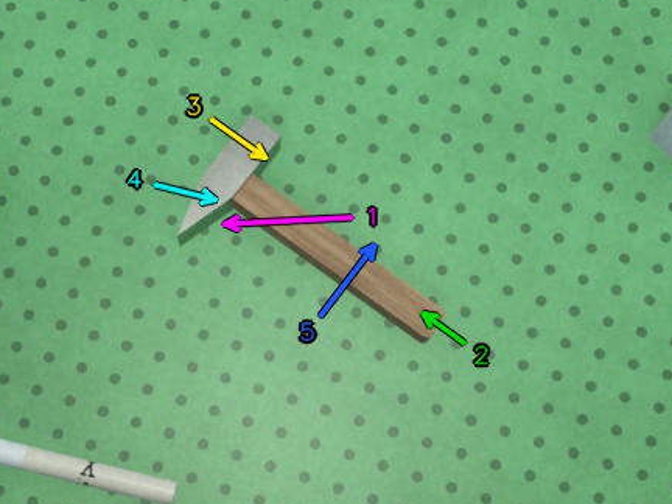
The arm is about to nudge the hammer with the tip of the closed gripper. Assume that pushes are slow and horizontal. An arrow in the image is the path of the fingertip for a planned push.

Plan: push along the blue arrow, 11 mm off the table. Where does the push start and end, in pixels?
From (320, 315) to (374, 245)

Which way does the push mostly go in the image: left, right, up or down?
up

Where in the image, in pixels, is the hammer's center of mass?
(241, 183)

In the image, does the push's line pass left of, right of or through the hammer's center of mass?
Right of it

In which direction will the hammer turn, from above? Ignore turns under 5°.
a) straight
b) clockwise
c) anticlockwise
c
